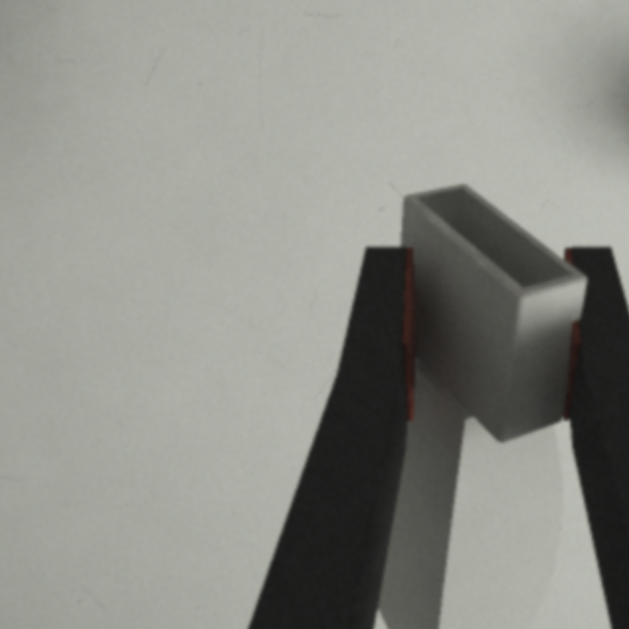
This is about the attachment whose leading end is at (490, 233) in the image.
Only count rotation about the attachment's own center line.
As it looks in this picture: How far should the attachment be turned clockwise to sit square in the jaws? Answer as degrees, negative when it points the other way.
32
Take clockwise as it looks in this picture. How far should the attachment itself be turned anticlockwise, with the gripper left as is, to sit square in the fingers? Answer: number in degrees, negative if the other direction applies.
-32
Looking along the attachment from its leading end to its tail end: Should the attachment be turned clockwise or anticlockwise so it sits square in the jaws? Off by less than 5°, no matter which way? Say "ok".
clockwise
